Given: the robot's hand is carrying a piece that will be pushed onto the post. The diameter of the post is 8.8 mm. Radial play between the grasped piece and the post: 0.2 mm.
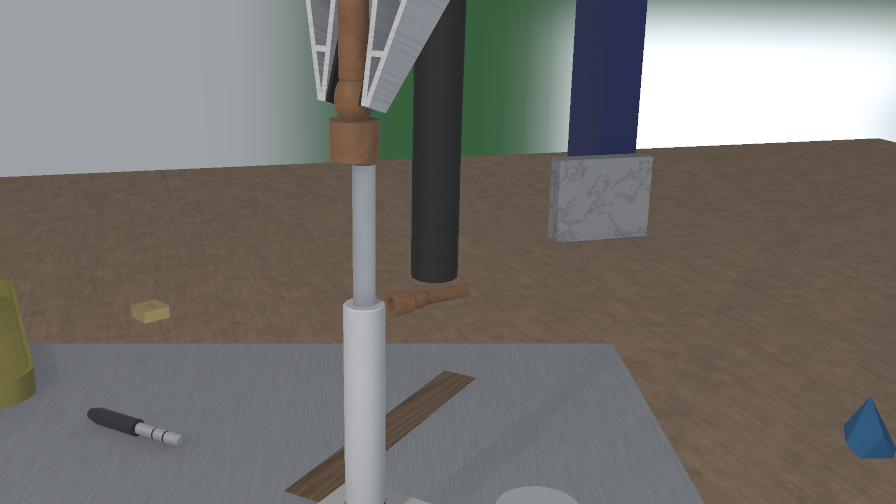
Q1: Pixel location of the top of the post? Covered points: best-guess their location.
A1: (363,163)
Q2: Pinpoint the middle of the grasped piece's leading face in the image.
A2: (354,159)
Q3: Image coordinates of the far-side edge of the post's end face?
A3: (363,161)
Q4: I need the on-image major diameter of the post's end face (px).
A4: 24 px
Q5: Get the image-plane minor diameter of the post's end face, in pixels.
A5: 5 px
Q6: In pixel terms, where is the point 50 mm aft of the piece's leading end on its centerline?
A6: (353,22)
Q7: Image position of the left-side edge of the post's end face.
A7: (351,163)
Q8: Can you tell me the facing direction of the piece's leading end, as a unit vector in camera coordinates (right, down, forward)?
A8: [-0.02, 0.96, 0.29]
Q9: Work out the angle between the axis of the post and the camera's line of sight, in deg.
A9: 79°
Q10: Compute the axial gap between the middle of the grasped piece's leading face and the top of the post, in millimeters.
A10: 2 mm
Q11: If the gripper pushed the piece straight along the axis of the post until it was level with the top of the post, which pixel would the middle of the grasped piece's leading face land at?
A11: (354,163)
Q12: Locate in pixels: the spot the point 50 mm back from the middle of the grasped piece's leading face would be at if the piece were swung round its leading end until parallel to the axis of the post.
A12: (353,22)
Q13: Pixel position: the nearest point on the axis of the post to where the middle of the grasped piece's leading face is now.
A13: (363,159)
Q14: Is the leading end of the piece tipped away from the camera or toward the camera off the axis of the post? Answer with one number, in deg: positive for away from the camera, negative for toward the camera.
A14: 0
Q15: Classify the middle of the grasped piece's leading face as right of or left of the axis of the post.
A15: left
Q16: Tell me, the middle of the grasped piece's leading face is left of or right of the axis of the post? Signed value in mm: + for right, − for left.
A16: -3
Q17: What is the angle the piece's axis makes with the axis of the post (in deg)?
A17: 0°
